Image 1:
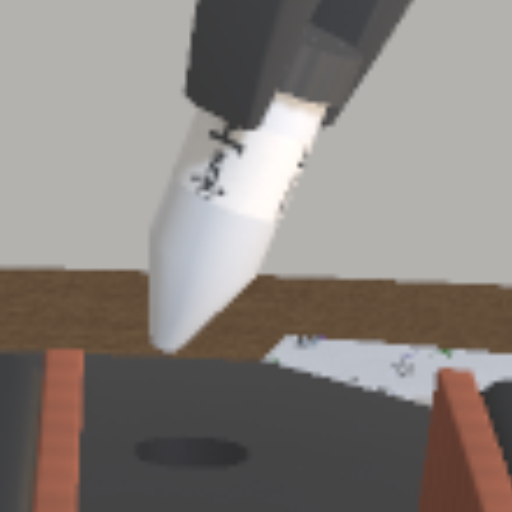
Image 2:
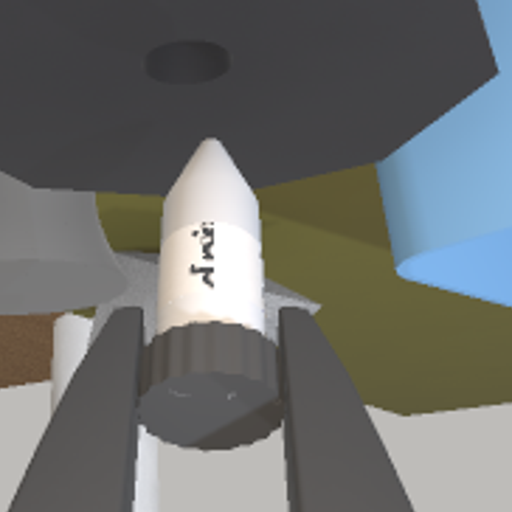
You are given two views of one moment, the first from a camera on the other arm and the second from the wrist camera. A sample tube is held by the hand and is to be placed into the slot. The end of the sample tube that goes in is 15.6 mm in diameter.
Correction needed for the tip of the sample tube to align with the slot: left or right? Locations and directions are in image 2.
left

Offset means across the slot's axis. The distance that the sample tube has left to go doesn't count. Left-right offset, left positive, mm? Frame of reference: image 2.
-3.3 mm

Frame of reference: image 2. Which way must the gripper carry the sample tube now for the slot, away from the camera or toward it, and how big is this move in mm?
Toward the camera, 3.1 mm.

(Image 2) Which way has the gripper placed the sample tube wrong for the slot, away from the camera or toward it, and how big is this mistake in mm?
Away from the camera, 3.1 mm.

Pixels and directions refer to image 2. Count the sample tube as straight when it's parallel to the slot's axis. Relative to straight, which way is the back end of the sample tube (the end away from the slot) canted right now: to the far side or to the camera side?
Camera side

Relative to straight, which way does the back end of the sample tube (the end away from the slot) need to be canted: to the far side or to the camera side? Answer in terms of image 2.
Far side

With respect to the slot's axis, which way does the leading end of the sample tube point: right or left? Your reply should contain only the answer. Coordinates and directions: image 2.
right

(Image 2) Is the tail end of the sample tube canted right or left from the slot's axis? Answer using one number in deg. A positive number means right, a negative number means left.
-3.3
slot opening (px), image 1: x=191, y=452
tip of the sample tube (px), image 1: x=163, y=345
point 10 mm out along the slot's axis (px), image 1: x=193, y=381
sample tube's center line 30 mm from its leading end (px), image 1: x=246, y=145
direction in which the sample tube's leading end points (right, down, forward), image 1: [-0.31, 0.84, 0.44]
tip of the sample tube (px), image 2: x=210, y=146
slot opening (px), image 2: x=187, y=63
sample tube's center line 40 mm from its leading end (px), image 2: x=210, y=361
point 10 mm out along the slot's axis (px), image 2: x=190, y=113
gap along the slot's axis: 15.3 mm
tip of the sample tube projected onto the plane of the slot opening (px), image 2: x=205, y=70
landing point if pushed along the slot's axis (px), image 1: x=160, y=454

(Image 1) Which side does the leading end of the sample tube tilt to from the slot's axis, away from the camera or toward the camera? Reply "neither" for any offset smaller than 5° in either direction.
away

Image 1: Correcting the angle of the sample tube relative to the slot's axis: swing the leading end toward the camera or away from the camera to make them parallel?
toward
